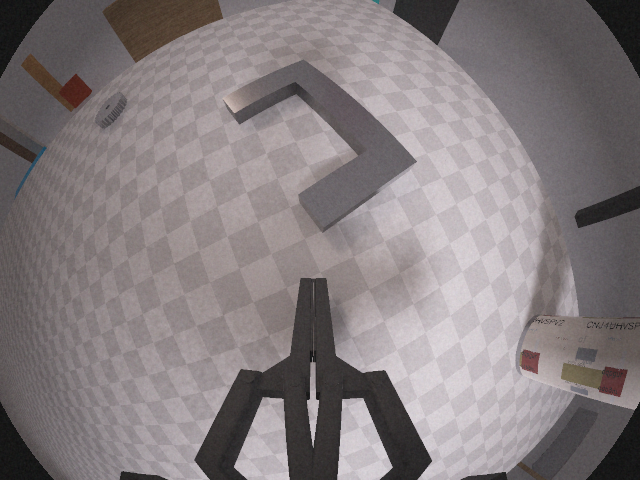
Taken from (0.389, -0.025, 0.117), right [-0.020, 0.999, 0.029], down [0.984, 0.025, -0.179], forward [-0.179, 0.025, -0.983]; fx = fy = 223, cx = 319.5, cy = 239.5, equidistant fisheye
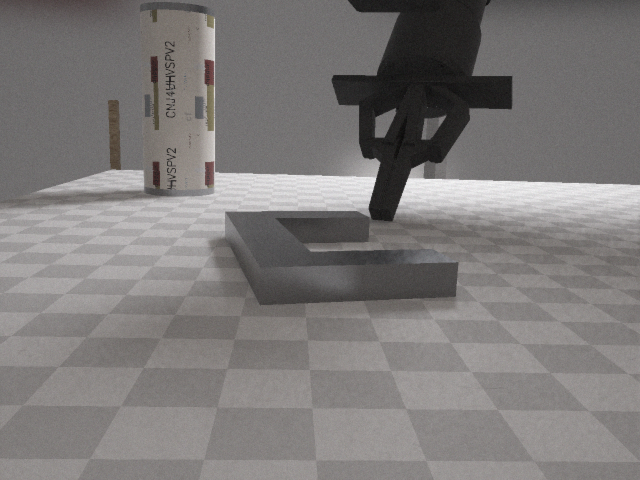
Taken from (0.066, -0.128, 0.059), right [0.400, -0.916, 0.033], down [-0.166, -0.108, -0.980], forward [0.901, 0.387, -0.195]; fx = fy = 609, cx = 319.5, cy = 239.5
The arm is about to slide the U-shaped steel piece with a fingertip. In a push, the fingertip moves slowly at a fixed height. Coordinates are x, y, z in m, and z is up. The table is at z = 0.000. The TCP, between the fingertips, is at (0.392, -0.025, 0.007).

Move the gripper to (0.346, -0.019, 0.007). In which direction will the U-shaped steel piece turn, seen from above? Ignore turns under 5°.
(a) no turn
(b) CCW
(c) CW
a

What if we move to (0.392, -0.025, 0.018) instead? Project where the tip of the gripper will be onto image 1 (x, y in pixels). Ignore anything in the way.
(313, 286)

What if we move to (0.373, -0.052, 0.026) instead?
(250, 239)

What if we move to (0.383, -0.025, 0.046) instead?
(314, 259)
